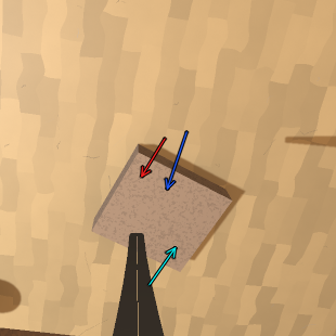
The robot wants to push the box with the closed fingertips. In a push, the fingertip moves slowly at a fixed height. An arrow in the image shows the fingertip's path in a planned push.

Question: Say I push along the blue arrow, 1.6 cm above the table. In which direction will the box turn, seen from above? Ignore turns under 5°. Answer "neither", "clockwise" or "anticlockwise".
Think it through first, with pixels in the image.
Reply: The push goes from [186, 131] to [167, 188].
In the image, it goes mostly down.
The center of mass is at [159, 209].
The push's line passes through the center of mass.
Pushing down, through the center of mass, slides it with almost no turn.
Answer: neither
